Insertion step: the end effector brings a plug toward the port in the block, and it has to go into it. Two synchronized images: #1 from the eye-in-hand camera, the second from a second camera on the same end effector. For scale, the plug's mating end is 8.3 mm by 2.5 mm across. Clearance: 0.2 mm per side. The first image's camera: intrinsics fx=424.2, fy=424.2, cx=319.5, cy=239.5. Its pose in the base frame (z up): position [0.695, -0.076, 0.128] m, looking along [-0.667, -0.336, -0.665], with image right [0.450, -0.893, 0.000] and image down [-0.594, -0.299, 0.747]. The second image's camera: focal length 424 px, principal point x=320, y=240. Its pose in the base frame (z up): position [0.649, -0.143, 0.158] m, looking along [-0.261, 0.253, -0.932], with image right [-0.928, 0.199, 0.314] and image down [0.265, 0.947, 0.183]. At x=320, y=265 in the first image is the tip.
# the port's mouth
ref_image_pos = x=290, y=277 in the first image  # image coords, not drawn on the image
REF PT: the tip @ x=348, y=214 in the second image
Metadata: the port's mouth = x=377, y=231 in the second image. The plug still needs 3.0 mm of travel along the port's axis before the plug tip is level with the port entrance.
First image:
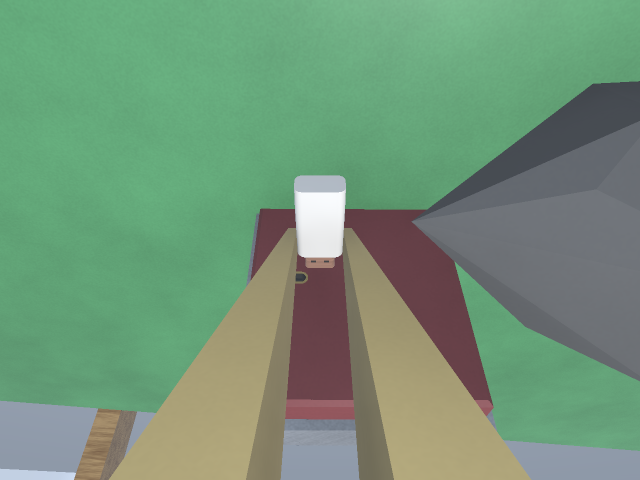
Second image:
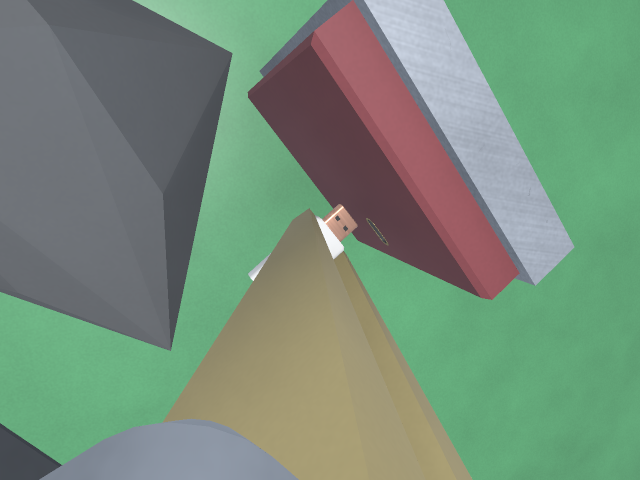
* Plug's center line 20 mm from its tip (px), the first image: x=320, y=216
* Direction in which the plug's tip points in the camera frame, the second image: [0.74, -0.66, 0.12]
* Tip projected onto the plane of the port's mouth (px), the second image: x=357, y=207
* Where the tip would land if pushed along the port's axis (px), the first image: x=319, y=271
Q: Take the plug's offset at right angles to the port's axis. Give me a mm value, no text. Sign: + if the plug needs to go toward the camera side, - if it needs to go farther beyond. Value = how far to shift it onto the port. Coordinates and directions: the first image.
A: 1.8
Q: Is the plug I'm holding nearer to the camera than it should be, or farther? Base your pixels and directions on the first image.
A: It's farther than it should be.
